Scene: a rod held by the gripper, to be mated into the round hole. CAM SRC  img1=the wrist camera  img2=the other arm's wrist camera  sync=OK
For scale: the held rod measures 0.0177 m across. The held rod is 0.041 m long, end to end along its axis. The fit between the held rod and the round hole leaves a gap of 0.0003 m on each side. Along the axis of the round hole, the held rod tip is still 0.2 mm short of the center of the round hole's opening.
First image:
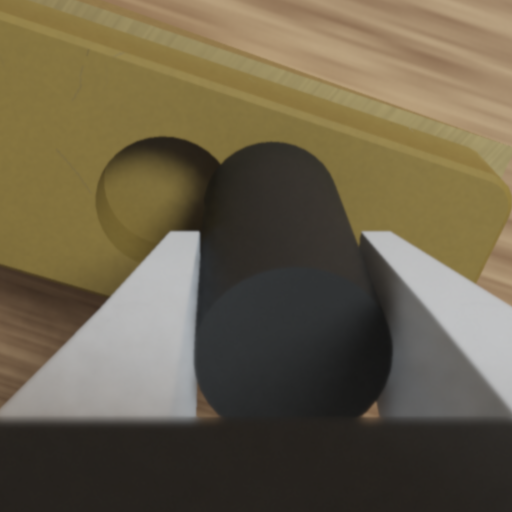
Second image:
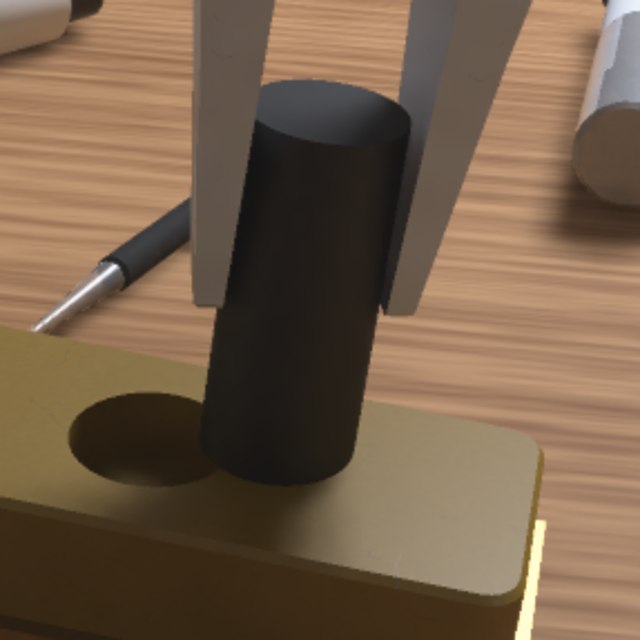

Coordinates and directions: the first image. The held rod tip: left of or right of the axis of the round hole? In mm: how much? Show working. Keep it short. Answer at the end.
Tip at (270, 207), round hole at (165, 204)
Gap along the axis ≈ 0.2 mm
Pushed straight in, it lands at (270, 207)
Its miss has a component of 105.6 px right
Scale that way ≈ 7.63 px/mm
Offset = 105.6 / 7.63 = 13.8 mm
=> 13.8 mm right
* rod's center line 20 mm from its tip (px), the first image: (279, 267)
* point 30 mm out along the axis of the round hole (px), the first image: (145, 303)
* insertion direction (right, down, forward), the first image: [0.01, -0.42, 0.91]
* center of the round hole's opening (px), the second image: (152, 437)
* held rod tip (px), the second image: (277, 439)
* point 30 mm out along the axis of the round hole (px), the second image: (182, 196)
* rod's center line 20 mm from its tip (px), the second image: (302, 284)
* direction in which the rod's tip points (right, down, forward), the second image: [-0.19, 0.94, 0.30]
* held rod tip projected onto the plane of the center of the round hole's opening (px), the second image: (277, 441)
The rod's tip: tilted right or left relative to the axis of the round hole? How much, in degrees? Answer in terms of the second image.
0°
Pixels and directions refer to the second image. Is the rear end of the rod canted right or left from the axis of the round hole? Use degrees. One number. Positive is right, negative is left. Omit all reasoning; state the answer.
0
